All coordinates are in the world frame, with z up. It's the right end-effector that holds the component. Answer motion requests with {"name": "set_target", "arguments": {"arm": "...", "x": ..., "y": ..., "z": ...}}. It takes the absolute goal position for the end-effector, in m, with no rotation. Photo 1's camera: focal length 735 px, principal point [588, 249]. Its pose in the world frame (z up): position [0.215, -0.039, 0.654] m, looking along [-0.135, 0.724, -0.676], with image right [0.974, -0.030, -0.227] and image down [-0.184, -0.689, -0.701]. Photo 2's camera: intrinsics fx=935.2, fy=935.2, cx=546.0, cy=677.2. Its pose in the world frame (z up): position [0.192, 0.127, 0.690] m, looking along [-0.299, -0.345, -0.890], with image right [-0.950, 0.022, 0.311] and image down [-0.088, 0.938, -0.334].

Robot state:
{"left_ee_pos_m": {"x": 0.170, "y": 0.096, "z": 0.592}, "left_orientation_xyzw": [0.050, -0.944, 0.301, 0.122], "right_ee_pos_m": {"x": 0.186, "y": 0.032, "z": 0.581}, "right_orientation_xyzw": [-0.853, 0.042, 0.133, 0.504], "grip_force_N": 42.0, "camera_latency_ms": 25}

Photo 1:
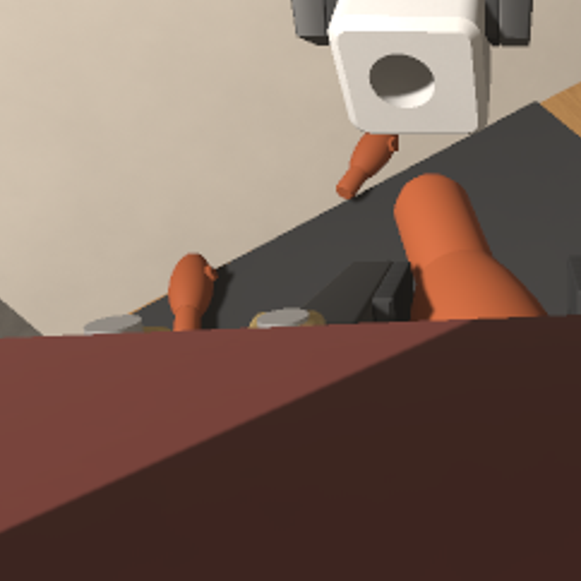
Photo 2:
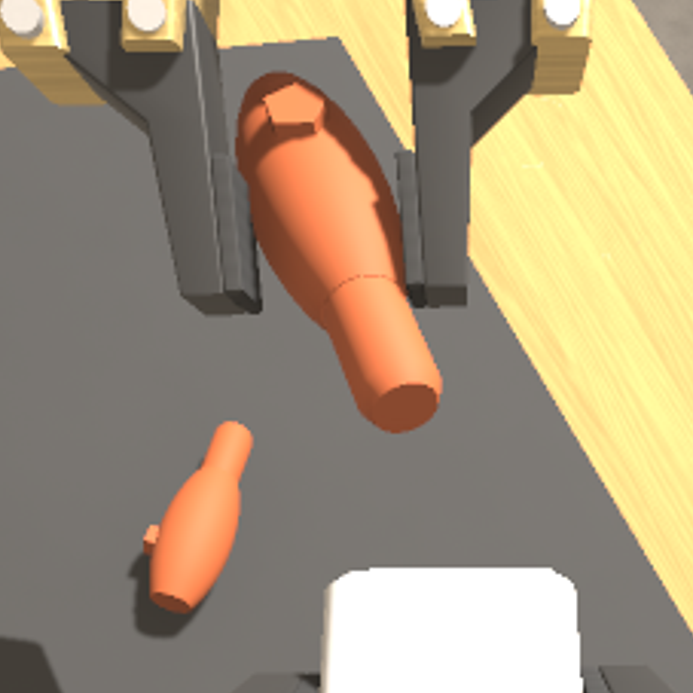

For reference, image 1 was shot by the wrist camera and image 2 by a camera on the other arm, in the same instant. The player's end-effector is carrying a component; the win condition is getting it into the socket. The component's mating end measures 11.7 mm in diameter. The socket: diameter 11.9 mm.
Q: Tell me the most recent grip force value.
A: 42.0 N
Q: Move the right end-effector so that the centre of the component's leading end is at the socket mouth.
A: {"name": "set_target", "arguments": {"arm": "right", "x": 0.179, "y": 0.062, "z": 0.585}}
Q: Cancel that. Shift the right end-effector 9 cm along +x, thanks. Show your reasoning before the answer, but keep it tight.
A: Now at {"x": 0.186, "y": 0.032, "z": 0.581}
Move by {"x": 0.090, "y": 0.000, "z": 0.000}
x: 0.186 + 0.090 = 0.276
y: 0.032 + 0.000 = 0.032
z: 0.581 + 0.000 = 0.581
Answer: {"name": "set_target", "arguments": {"arm": "right", "x": 0.276, "y": 0.032, "z": 0.581}}
